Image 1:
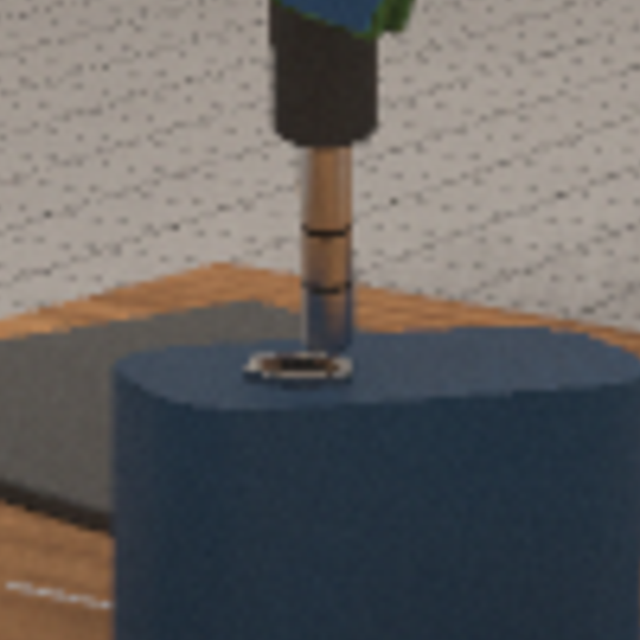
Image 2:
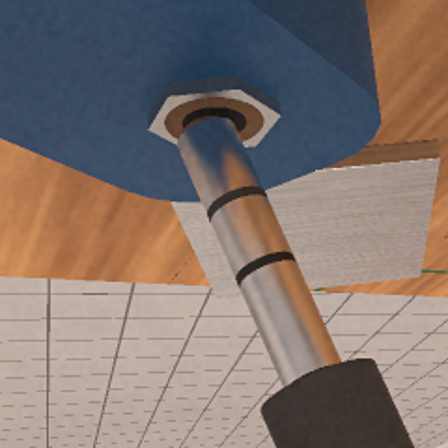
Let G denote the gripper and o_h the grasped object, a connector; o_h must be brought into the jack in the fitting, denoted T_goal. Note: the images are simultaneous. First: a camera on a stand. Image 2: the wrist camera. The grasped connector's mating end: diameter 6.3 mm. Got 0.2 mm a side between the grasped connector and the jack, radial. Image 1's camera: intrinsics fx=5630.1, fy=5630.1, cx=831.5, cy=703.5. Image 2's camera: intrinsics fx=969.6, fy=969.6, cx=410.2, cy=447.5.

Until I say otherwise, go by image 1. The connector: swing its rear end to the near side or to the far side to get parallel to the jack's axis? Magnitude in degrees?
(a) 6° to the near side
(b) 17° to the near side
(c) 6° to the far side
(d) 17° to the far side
d
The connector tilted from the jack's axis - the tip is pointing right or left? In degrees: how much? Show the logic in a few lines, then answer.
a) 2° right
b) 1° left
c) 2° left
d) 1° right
Tip at (328, 346)
30 mm back along its center line: (324, 125)
If it were straight, that would be at (332, 101)
The difference has a component of 7.8 px left
At about 8.45 px/mm, that's 7.8 / 8.45 = 0.9 mm
Its rear end leans asin(0.9 / 30) = 2° that way, so its tip points right
Final answer: a
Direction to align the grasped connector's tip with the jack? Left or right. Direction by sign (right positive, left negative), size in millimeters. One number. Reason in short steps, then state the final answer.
Tip at (328, 346), jack at (299, 365)
Gap along the axis ≈ 2.3 mm
Pushed straight in, it lands at (328, 365)
Its miss has a component of 28.7 px right
Scale that way ≈ 8.3 px/mm
Offset = 28.7 / 8.3 = 3.5 mm
Final answer: -3.5
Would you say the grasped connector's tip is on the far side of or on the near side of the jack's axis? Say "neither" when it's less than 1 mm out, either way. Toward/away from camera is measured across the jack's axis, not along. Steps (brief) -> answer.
Image 1: tip at (328, 346), jack at (299, 365)
Image 2: tip at (202, 128), jack at (214, 122)
Let g be the gap along the axis, d the offset away from image 1's camera, and s the offset to the right in image 1
s ≈ 3.5 mm
In image 1 it looks 2.4 mm out along the axis: 0.98 g + 0.22 d = 2.4
In image 2 it looks -1.3 mm across the axis (right is positive): -0.97 d - 0.26 s = -1.3
Solving: g = 2.4 mm, d = 0.4 mm
Final answer: neither
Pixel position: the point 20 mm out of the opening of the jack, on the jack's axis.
(302, 202)
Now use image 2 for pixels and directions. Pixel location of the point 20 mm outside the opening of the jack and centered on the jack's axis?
(232, 301)
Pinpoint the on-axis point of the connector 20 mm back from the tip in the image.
(278, 298)
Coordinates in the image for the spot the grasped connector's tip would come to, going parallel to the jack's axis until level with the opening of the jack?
(200, 107)
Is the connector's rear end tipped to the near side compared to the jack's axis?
yes
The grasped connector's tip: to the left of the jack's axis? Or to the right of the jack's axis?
left
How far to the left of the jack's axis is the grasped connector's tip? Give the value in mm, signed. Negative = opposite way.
1.3
